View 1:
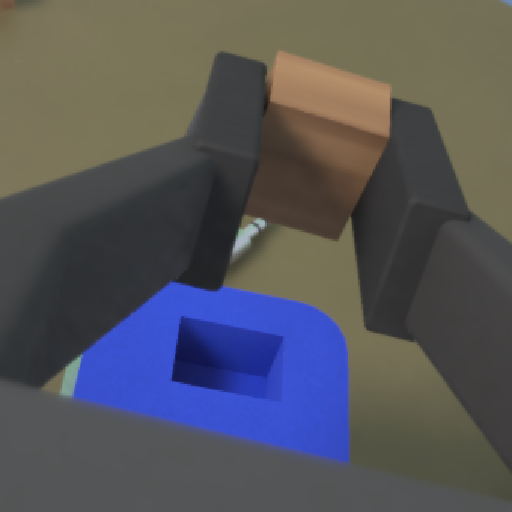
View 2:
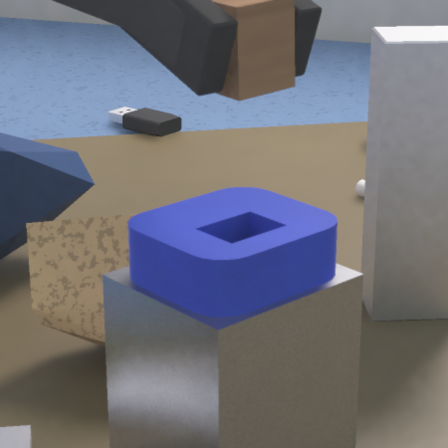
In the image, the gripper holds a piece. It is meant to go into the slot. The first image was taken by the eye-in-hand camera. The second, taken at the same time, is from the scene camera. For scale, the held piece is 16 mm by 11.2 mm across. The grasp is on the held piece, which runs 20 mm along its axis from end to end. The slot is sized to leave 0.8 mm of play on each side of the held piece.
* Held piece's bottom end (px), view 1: (286, 198)
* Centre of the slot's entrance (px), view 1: (229, 358)
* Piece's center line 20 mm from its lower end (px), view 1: (332, 94)
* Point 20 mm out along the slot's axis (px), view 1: (260, 278)
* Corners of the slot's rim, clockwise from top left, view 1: (180, 315), (284, 336), (281, 402), (170, 381)
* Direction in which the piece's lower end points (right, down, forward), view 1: [-0.30, 0.73, 0.61]
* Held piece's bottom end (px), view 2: (251, 88)
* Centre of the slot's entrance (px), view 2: (241, 227)
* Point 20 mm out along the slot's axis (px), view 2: (241, 145)
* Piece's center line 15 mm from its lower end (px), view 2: (249, 21)
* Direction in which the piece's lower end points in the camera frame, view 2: [0.03, 0.91, 0.41]
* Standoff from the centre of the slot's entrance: 33.8 mm
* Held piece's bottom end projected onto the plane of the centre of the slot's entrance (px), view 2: (250, 231)
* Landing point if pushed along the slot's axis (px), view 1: (232, 341)

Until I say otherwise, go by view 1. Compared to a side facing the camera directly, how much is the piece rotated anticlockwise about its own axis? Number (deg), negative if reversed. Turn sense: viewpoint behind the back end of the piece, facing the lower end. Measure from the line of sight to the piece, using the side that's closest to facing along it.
11

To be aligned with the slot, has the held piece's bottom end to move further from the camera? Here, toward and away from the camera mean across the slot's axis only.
No

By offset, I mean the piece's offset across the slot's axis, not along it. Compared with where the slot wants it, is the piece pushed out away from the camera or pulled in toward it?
Pushed out

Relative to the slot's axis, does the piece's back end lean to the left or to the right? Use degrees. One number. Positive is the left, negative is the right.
-2

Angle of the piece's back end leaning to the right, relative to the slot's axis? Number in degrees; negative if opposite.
2

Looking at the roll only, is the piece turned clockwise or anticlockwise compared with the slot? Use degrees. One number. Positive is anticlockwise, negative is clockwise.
-3

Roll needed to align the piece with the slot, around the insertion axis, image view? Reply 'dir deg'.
ccw 3

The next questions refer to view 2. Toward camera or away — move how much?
2.6 mm away from the camera.

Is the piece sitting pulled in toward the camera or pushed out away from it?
Pulled in toward the camera, 2.6 mm.
